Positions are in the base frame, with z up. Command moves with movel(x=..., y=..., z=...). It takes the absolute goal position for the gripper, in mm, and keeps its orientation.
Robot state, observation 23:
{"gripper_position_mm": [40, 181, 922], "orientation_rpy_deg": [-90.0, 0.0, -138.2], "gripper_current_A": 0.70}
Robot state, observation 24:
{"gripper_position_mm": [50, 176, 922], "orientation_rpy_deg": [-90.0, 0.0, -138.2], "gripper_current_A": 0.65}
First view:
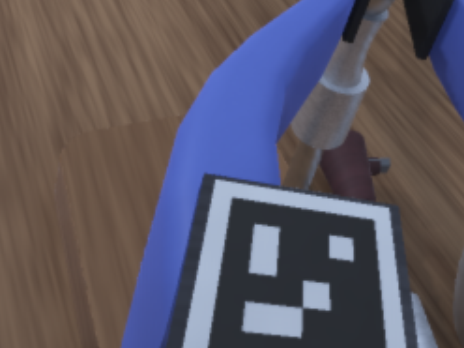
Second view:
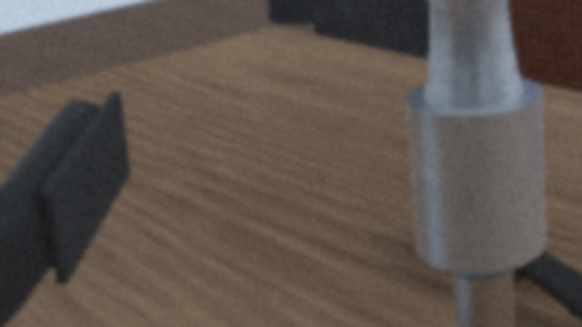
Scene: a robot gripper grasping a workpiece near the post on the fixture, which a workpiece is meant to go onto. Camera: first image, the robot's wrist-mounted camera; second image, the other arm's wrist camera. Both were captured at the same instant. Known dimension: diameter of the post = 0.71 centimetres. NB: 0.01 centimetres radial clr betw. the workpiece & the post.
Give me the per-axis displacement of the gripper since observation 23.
[10, -5, 0]

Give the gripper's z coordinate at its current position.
922 mm

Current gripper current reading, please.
0.65 A

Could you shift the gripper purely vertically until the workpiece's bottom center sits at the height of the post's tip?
movel(x=50, y=176, z=919)
